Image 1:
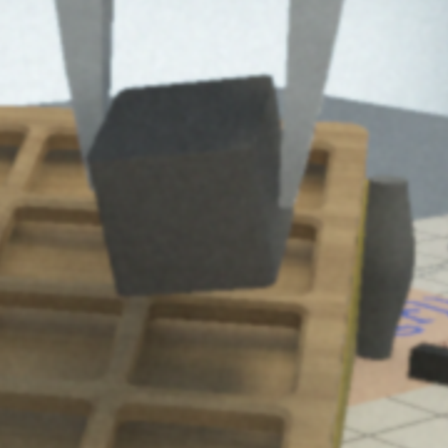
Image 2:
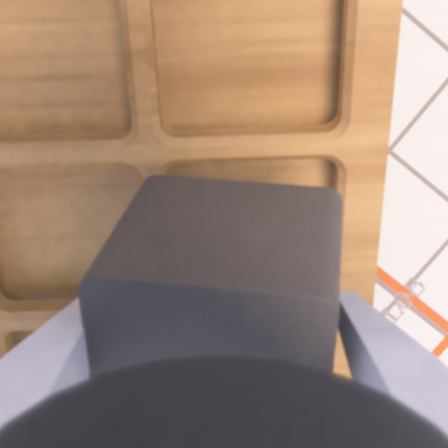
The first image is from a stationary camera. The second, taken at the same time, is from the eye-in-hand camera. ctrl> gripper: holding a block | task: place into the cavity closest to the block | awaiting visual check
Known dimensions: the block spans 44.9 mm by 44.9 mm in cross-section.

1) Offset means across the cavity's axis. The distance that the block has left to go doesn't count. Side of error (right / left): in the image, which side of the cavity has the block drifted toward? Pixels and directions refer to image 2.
Left
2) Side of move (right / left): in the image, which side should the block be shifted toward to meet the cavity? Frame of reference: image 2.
Right
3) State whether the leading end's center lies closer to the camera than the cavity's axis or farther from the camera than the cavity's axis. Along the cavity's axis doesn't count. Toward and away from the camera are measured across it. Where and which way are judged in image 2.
Closer
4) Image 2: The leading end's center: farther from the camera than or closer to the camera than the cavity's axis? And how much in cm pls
Closer, 0.77 cm
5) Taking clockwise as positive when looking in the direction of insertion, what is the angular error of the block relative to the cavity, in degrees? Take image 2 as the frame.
2°
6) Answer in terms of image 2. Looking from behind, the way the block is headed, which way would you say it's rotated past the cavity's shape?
Clockwise.
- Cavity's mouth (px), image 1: x=216, y=343
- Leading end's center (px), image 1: x=206, y=251
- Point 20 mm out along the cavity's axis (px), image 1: x=217, y=282
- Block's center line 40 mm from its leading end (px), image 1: x=182, y=122
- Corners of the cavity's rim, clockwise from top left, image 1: x=149, y=295, x=304, y=306, x=289, y=394, x=124, y=381
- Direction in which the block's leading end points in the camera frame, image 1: [0.21, 0.82, 0.53]
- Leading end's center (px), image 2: x=239, y=267
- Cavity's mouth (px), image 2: x=252, y=240
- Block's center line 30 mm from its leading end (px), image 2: x=216, y=347
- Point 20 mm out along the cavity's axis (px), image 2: x=255, y=280
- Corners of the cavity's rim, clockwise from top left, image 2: x=162, y=166, x=340, y=161, x=331, y=306, x=174, y=311
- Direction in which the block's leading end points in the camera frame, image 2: [0.17, -0.50, 0.85]
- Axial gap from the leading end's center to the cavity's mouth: 2.54 cm
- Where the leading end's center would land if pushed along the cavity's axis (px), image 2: x=236, y=216
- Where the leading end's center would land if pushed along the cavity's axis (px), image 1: x=205, y=327
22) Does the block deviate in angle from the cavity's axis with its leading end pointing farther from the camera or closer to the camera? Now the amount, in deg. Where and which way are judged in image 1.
Closer, 1°
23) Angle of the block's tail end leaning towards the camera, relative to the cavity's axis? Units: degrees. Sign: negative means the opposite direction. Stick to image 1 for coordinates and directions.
-1
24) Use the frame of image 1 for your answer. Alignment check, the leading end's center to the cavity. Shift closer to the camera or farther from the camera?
Closer
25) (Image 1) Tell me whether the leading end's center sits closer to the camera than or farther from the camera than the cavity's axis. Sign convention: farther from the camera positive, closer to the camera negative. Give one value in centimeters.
0.80
